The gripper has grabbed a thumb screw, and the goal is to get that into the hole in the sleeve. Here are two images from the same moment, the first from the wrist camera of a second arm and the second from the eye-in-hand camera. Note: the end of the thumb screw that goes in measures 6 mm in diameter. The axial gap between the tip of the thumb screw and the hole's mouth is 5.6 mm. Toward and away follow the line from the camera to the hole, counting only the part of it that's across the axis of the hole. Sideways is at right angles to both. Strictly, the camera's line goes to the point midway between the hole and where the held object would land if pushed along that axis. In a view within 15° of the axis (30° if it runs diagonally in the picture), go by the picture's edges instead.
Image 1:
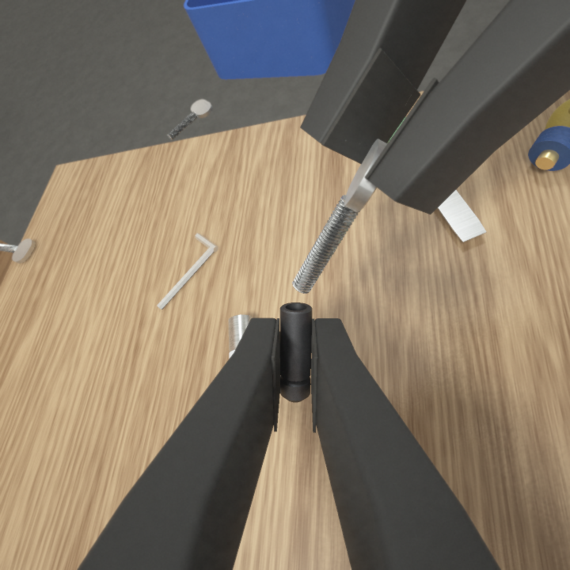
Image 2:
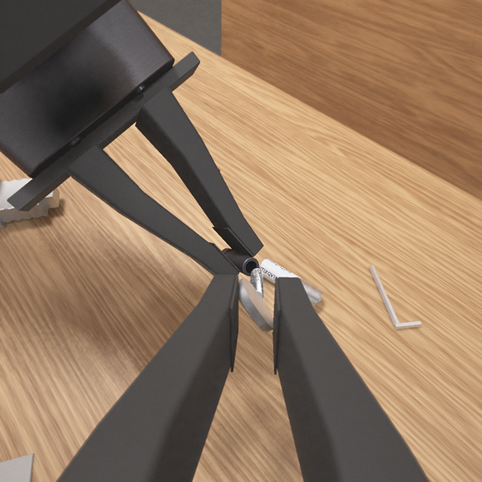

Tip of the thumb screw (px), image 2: (257,274)
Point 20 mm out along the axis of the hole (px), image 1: (296,238)
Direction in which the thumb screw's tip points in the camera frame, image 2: [0.07, -0.20, 0.98]
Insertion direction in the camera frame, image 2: [-0.46, -0.15, 0.87]
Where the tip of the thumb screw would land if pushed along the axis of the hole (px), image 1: (300,305)
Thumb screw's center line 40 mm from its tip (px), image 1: (375,161)
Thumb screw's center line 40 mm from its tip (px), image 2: (254,309)
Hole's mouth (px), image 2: (251,267)
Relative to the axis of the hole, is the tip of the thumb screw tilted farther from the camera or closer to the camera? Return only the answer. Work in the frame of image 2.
Farther
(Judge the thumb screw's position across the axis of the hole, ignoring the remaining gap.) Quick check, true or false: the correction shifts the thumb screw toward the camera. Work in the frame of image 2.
True
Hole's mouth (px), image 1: (296,307)
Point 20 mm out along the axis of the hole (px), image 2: (273,277)
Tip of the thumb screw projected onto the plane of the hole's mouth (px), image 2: (251,271)
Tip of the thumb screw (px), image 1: (301,287)
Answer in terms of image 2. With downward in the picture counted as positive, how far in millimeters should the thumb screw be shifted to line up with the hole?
-1.8 mm
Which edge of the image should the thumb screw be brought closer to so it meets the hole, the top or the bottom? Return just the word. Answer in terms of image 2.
top
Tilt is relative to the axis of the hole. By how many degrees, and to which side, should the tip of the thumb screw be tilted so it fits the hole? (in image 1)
25° to the right
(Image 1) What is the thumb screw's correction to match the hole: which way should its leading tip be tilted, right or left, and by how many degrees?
Right, 25 degrees
